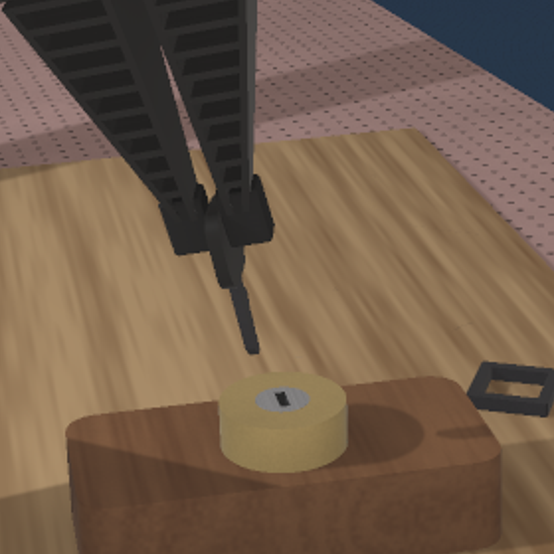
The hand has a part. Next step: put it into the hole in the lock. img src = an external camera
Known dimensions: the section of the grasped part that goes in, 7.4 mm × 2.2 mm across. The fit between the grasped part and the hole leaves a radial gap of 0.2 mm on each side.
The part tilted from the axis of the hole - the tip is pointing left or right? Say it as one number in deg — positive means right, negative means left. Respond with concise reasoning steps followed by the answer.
Tip at (255, 352)
30 mm back along its center line: (224, 240)
If it were straight, that would be at (249, 233)
The difference has a component of 25.1 px left
At about 4.32 px/mm, that's 25.1 / 4.32 = 5.8 mm
Its rear end leans asin(5.8 / 30) = 11° that way, so its tip points right
=> 11
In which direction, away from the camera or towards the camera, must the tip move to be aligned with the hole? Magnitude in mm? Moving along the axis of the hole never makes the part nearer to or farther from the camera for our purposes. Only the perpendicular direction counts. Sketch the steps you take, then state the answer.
Tip at (255, 352), hole at (282, 399)
Gap along the axis ≈ 15.4 mm
Pushed straight in, it lands at (257, 411)
Its miss has a component of 10.9 px towards the camera
Scale that way ≈ 1.88 px/mm
Offset = 10.9 / 1.88 = 5.8 mm
=> Away, 5.8 mm
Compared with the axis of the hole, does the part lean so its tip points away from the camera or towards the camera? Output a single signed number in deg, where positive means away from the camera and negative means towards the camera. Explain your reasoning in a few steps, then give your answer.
If it were straight, the part would be seen about 65° from end-on
It's seen about 62° from end-on
Its rear end leans 65 - 62 = 3° towards the camera, so its tip points away from the camera
=> 3
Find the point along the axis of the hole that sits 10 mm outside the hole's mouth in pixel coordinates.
(280, 361)
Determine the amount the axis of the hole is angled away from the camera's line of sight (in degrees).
64°
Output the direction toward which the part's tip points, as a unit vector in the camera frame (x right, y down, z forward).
[0.24, 0.91, 0.33]
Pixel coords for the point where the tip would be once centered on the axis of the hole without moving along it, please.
(280, 341)
